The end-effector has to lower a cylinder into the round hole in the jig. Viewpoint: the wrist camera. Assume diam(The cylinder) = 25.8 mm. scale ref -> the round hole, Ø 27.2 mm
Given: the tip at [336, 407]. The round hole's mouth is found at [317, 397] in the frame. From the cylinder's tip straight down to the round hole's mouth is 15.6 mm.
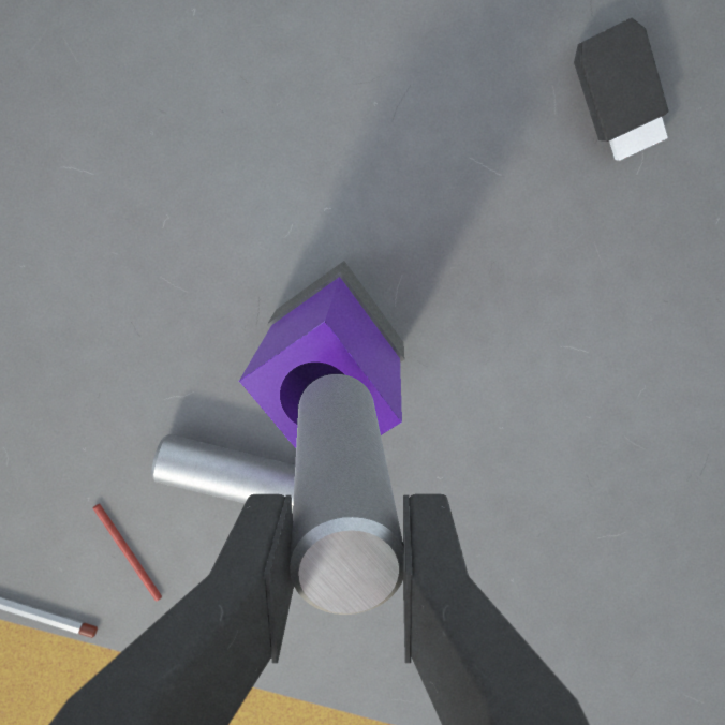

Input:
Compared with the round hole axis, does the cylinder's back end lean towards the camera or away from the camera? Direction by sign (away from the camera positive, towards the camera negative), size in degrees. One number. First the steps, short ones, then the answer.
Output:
Tip at [336, 407]
50 mm back along its center line: [341, 477]
If it were straight, that would be at [322, 477]
The difference has a component of 4.1 px towards the camera
At about 3.19 px/mm, that's 4.1 / 3.19 = 1.3 mm
Its back end leans asin(1.3 / 50) = 1° that way, so its tip points away from the camera
Answer: -1

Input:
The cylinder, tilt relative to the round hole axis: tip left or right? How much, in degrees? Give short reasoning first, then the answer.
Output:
Tip at [336, 407]
50 mm back along its center line: [341, 477]
If it were straight, that would be at [322, 477]
The difference has a component of 18.4 px right
At about 3.63 px/mm, that's 18.4 / 3.63 = 5.1 mm
Its back end leans asin(5.1 / 50) = 6° that way, so its tip points left
Answer: 6° left

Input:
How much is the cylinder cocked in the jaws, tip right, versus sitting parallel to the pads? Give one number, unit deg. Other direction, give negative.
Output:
-6

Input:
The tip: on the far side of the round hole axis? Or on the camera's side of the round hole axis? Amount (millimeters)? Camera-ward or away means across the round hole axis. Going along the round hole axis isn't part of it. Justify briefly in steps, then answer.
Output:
Tip at [336, 407], round hole at [317, 397]
Gap along the axis ≈ 15.6 mm
Pushed straight in, it lands at [339, 390]
Its miss has a component of 11.3 px towards the camera
Scale that way ≈ 2.54 px/mm
Offset = 11.3 / 2.54 = 4.4 mm
Answer: 4.4 mm to the camera's side

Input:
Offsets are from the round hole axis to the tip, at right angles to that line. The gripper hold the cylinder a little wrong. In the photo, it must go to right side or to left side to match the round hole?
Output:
Left side

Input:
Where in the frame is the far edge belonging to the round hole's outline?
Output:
[309, 429]

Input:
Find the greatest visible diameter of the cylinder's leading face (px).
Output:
64

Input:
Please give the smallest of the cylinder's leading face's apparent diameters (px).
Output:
58

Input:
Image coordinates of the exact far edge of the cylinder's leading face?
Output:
[329, 435]

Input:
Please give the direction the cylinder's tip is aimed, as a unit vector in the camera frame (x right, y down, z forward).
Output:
[-0.10, -0.39, 0.92]
